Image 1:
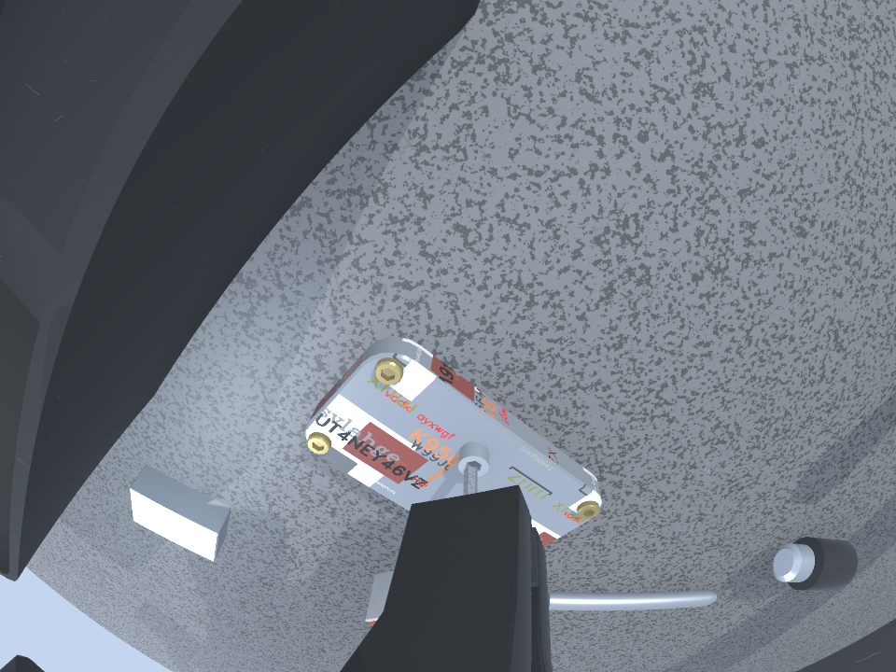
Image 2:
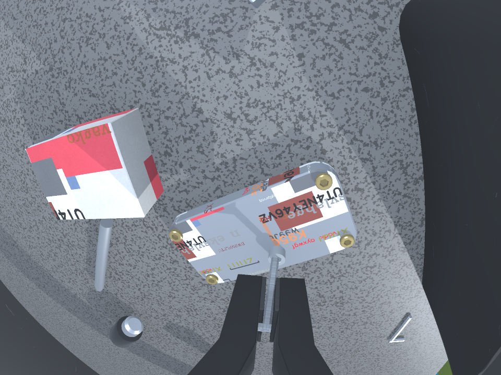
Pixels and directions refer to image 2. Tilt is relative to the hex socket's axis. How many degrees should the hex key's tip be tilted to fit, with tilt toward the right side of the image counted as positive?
-2°
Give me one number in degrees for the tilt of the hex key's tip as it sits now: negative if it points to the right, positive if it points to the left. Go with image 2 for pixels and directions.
-2°
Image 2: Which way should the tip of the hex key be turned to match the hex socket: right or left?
Left
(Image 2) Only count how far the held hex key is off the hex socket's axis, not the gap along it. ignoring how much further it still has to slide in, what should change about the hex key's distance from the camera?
make it farther
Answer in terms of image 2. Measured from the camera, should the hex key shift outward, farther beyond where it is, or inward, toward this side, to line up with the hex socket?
Outward
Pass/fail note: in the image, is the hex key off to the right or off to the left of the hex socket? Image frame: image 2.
Off to the left
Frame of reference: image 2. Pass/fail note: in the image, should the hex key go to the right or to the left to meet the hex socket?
To the right
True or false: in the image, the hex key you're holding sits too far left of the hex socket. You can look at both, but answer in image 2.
True
